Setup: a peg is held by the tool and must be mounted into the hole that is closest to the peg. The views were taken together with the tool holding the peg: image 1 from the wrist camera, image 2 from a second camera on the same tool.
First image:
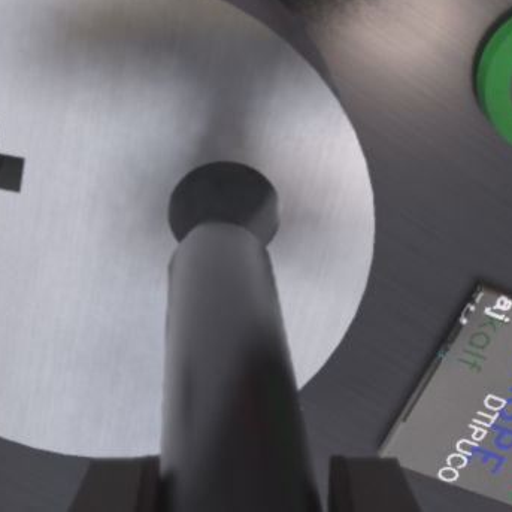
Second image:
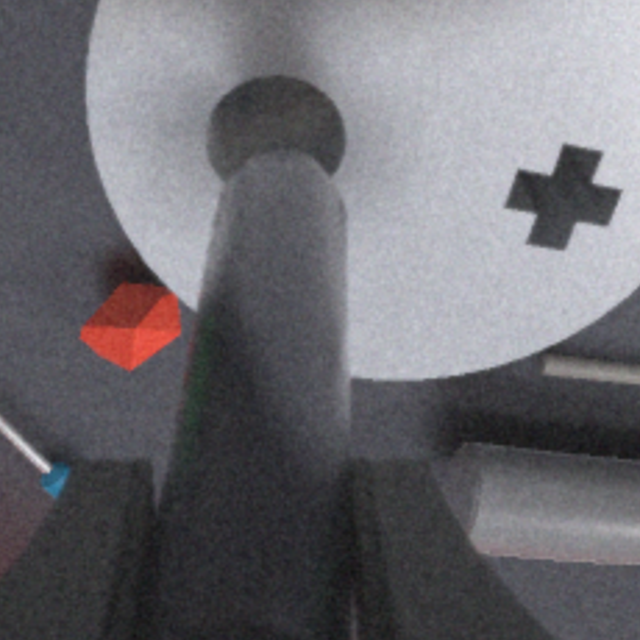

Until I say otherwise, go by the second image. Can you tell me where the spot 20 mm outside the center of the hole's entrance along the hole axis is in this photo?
[275, 209]

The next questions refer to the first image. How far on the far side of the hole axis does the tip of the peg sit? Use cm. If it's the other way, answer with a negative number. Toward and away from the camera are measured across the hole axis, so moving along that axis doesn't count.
0.0

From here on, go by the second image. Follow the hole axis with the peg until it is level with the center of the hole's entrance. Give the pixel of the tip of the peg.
[283, 141]

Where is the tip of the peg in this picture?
[283, 178]

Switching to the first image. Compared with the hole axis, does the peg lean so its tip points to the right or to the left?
left

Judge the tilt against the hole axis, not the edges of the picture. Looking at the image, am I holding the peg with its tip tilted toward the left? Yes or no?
Yes

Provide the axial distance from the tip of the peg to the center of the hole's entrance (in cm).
1.2 cm

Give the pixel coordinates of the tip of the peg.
[217, 244]

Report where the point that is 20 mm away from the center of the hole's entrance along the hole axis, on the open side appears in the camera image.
[224, 270]

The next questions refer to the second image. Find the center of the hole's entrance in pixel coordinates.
[275, 141]

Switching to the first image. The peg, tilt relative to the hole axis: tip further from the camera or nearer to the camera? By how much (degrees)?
further, 2°

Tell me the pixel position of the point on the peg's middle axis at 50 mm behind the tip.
[235, 454]

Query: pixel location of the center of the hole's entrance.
[224, 213]

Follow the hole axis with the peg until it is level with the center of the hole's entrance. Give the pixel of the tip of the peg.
[218, 213]

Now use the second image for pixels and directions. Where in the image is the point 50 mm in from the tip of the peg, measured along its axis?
[261, 437]

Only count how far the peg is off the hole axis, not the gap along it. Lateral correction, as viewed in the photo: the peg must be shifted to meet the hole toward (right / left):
Left

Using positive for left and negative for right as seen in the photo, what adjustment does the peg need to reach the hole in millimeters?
+1 mm
